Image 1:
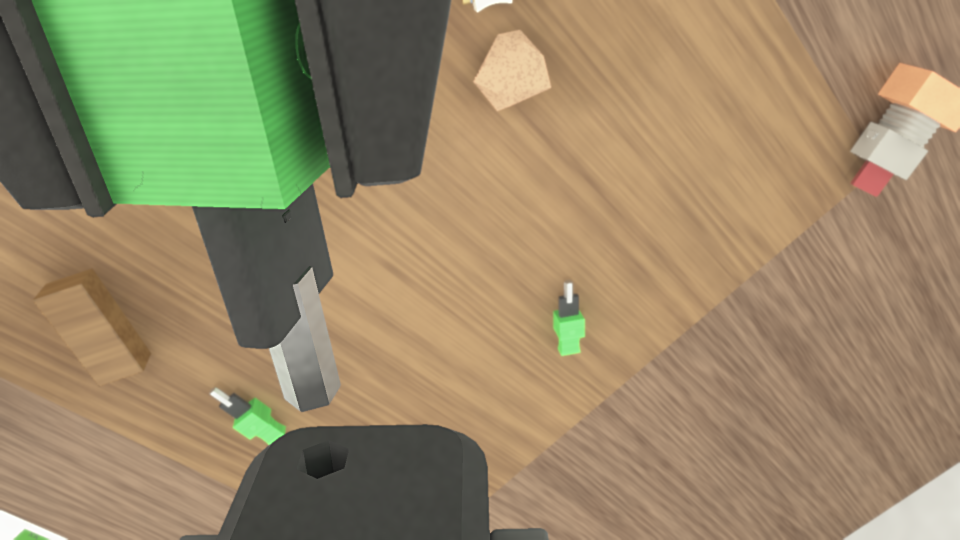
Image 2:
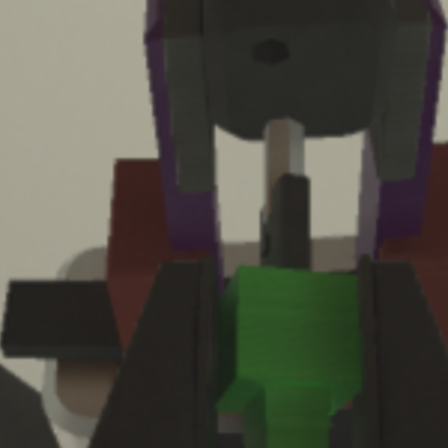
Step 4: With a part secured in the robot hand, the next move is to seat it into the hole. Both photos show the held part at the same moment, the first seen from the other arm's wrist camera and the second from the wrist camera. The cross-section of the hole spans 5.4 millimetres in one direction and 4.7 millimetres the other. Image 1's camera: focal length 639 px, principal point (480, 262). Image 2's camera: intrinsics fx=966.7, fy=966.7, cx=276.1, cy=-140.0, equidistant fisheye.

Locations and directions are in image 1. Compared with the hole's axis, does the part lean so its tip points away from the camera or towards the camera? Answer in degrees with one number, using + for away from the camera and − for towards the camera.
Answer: +3
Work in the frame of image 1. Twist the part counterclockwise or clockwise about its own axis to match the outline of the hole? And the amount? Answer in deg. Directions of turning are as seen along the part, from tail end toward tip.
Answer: counterclockwise, 14 degrees
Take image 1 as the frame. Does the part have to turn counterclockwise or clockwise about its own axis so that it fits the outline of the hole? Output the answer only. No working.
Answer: counterclockwise
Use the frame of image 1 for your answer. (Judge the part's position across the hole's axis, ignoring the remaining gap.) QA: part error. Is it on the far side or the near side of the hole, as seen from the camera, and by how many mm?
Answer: Near side, 2.8 mm
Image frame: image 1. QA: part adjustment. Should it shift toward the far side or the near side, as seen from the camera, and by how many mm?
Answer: Far side, 2.8 mm
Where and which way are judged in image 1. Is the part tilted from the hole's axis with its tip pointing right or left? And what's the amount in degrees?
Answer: right, 5 degrees
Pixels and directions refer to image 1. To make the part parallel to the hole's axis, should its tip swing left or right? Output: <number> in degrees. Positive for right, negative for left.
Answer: -5
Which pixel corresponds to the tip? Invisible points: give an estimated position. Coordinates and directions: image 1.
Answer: (313, 393)
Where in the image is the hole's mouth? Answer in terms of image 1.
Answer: (323, 458)
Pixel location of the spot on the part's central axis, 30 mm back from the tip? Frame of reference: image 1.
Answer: (217, 44)
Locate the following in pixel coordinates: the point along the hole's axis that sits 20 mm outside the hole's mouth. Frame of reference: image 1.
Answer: (294, 279)
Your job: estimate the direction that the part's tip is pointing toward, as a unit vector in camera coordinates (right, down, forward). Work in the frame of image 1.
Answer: [0.08, 0.86, 0.50]
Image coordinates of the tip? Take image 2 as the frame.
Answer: (283, 127)
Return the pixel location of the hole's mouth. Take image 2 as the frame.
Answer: (271, 52)
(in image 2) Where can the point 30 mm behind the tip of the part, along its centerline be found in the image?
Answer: (284, 364)
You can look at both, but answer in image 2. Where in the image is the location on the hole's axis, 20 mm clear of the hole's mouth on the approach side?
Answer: (282, 186)
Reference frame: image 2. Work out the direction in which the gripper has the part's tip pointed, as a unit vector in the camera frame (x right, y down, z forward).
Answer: [0.00, -0.68, 0.74]
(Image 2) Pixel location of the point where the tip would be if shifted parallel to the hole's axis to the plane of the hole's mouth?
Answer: (278, 65)
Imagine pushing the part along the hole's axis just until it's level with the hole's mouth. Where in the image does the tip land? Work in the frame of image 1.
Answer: (326, 478)
